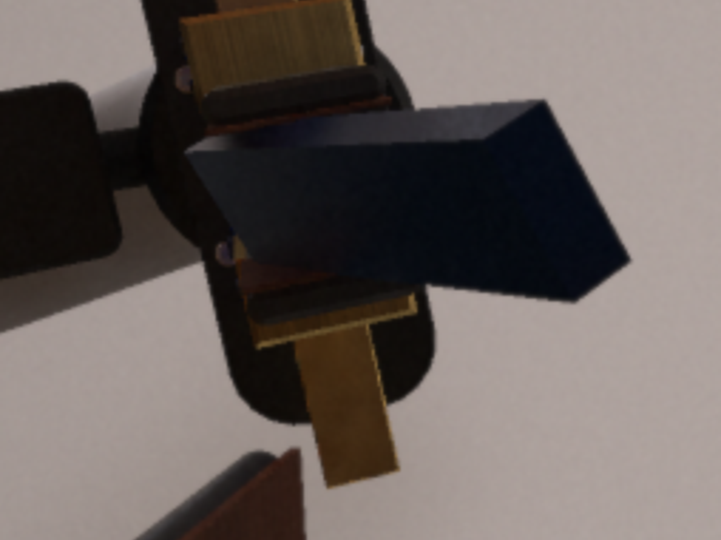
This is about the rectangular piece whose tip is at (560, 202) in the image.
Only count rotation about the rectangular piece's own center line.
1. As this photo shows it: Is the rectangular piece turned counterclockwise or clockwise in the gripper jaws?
Counterclockwise
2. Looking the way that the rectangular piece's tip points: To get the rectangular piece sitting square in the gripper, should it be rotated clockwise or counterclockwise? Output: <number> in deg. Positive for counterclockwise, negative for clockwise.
19
